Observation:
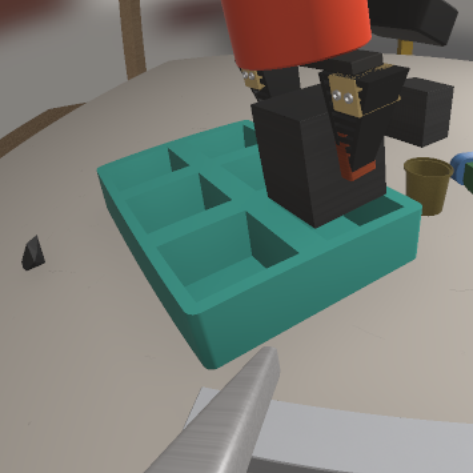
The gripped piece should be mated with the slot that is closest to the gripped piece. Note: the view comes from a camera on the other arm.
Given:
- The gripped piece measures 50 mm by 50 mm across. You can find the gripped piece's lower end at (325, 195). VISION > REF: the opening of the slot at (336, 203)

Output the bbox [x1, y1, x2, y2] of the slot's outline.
[270, 174, 404, 240]
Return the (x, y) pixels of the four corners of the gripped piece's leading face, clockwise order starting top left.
(267, 197), (334, 168), (386, 194), (315, 229)
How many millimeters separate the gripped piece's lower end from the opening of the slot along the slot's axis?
3.2 mm
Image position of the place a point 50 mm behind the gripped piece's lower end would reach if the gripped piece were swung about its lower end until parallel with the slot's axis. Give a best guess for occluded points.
(324, 112)
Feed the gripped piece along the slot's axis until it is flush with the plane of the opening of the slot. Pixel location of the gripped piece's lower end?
(325, 200)
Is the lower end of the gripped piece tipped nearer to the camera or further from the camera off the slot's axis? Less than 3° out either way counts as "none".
none
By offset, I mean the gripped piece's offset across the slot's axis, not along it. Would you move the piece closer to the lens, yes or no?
Yes
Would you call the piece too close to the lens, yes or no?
No
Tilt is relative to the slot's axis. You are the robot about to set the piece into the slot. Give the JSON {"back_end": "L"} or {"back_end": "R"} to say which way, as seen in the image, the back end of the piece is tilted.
{"back_end": "L"}
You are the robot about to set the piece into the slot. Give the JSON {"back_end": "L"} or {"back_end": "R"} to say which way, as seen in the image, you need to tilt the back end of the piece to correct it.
{"back_end": "R"}
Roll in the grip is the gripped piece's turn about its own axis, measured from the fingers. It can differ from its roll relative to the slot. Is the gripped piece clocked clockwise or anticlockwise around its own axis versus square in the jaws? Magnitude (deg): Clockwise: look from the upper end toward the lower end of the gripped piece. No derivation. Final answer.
Clockwise, 1°
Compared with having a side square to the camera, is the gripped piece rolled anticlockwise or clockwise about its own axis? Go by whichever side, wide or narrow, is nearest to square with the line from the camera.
Anticlockwise
